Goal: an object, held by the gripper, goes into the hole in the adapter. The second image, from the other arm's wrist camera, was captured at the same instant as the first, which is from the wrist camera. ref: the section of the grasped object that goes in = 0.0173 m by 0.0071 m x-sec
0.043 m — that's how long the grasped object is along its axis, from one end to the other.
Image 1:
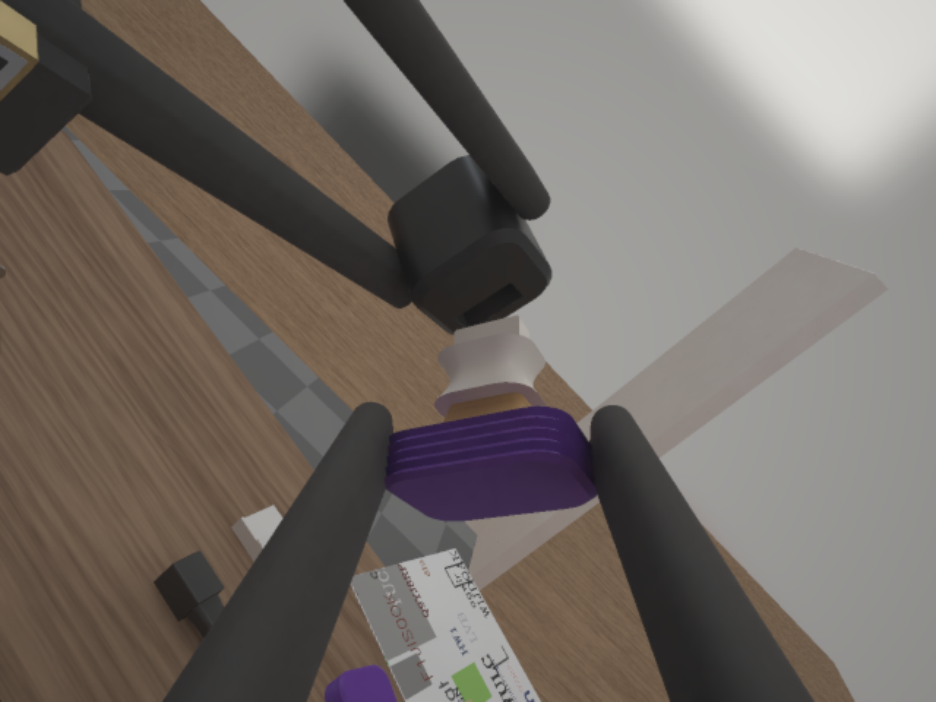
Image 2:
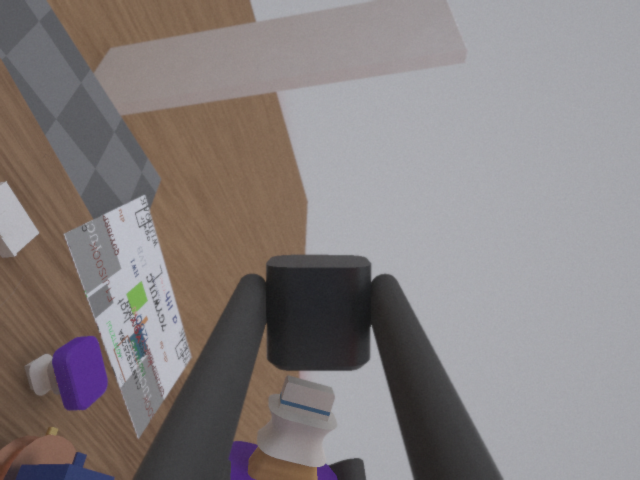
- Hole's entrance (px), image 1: [489, 307]
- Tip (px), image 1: [491, 329]
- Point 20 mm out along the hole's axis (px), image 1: [513, 365]
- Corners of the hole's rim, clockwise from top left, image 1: [455, 318], [510, 283], [523, 296], [469, 330]
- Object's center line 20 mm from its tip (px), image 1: [491, 400]
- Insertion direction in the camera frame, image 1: [-0.28, -0.76, 0.59]
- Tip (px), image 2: [310, 384]
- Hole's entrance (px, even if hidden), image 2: [312, 350]
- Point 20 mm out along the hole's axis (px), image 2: [312, 404]
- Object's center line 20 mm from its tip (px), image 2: [293, 440]
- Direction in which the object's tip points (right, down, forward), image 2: [0.30, -0.95, 0.01]
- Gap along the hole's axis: 10.5 mm
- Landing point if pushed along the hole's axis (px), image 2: [310, 355]
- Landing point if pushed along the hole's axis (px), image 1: [479, 300]
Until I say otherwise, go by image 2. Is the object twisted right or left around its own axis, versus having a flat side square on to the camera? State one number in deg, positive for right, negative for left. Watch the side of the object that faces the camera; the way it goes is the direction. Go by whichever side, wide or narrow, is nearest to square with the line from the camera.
+11.9
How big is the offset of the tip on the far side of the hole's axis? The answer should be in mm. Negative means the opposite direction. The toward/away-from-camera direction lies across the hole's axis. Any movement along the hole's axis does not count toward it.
-4.8
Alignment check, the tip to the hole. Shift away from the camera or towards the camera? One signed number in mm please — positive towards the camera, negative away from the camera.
-4.8
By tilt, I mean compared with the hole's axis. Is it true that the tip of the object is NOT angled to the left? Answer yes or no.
yes
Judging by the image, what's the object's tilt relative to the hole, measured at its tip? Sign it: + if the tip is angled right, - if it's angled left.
17.6°
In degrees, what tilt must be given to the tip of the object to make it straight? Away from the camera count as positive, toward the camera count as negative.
-5.4°
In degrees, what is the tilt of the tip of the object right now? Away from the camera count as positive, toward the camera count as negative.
+5.4°
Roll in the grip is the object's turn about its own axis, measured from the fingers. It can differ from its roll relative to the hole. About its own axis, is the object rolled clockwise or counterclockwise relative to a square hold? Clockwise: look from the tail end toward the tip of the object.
Counterclockwise
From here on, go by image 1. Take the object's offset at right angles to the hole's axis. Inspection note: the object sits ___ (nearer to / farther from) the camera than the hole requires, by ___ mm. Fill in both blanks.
Nearer to, 4.5 mm
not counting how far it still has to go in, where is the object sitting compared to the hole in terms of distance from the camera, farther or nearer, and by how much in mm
nearer, 4.5 mm
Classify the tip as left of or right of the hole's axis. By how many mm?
Left, 1.6 mm
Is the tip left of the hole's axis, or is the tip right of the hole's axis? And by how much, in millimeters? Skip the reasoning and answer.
Left, 1.6 mm
